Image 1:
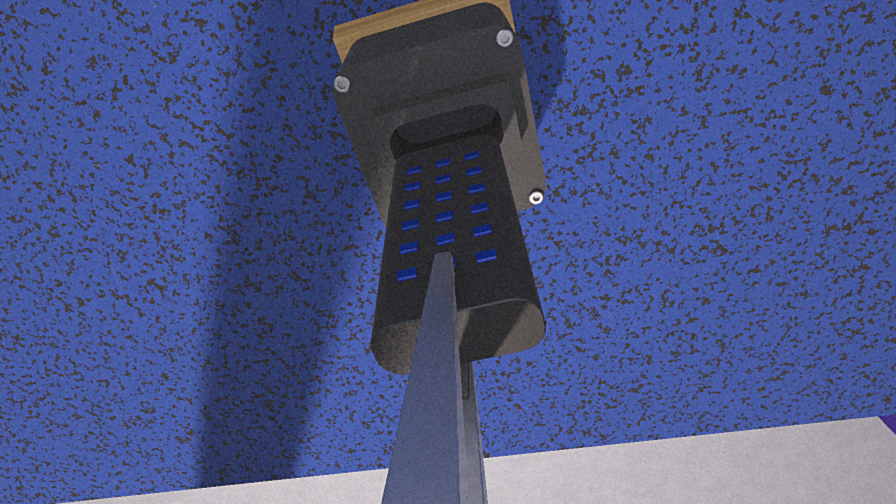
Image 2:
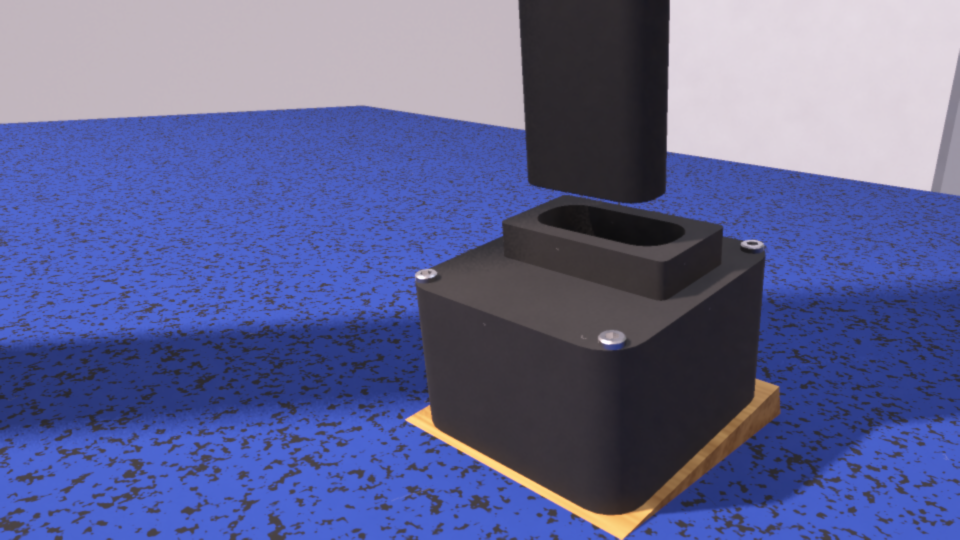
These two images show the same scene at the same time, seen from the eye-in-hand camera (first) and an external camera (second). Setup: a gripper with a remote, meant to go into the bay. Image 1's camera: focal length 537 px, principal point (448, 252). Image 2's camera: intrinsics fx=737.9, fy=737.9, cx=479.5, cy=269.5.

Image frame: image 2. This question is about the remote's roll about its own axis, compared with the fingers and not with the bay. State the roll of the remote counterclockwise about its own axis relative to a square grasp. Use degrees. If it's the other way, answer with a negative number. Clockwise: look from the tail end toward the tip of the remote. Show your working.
Across its tip, its midline runs from (537, 176) to (658, 198)
Square in the fingers, that would run from (540, 175) to (655, 199)
So it's rolled about 4° counterclockwise
Answer: +4
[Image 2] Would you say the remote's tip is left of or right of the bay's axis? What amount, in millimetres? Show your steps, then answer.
Tip at (593, 186), bay at (608, 223)
Gap along the axis ≈ 12.2 mm
Pushed straight in, it lands at (594, 228)
Its miss has a component of 13.5 px left
Scale that way ≈ 3.56 px/mm
Offset = 13.5 / 3.56 = 3.8 mm
Answer: Left, 3.8 mm
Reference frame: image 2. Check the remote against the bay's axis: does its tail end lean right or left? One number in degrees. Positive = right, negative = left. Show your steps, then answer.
Tip at (593, 186)
30 mm back along its center line: (591, 76)
If it were straight, that would be at (592, 76)
The difference has a component of 0.1 px left
At about 3.88 px/mm, that's 0.1 / 3.88 = 0.0 mm
Its tail end leans asin(0.0 / 30) = 0° that way
Answer: 0
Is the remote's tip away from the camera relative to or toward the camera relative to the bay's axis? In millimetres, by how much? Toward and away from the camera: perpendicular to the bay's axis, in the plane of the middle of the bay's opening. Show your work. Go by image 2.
Image 2: tip at (593, 186), bay at (608, 223)
Image 1: tip at (448, 164), bay at (446, 138)
Let g be the gap along the axis, d the offset away from image 2's camera, and s the offset to the right in image 2
s ≈ -3.8 mm
In image 2 it looks 10.4 mm out along the axis: 0.94 g + 0.34 d = 10.4
In image 1 it looks 9.4 mm out along the axis: 0.38 g - 0.62 d - 0.69 s = 9.4
Solving: g = 12.3 mm, d = -3.4 mm
Answer: Toward, 3.4 mm
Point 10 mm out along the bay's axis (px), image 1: (447, 149)
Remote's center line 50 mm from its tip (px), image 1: (451, 235)
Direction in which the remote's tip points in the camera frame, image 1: [-0.02, -0.57, 0.82]
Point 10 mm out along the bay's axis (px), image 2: (607, 190)
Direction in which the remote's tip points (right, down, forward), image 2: [0.08, 0.92, 0.39]
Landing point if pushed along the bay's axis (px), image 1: (447, 150)
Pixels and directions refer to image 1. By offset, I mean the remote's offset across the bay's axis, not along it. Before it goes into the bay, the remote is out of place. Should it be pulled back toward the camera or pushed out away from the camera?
Pulled back
